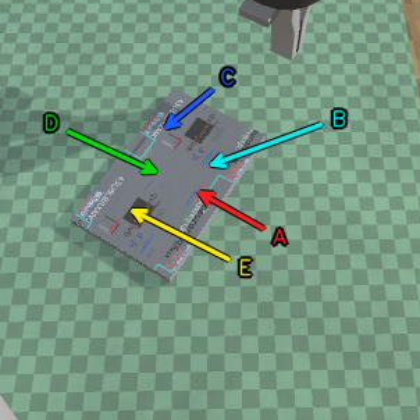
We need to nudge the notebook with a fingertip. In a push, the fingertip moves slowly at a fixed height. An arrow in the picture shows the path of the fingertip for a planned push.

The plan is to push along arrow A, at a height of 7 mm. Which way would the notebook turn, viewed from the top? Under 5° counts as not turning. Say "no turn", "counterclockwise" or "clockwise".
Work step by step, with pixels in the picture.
The push goes from (262, 228) to (200, 193).
In the picture, it goes mostly left.
The center of mass is at (172, 178).
The push's line passes through the center of mass.
Pushing left, through the center of mass, slides it with almost no turn.
Answer: no turn
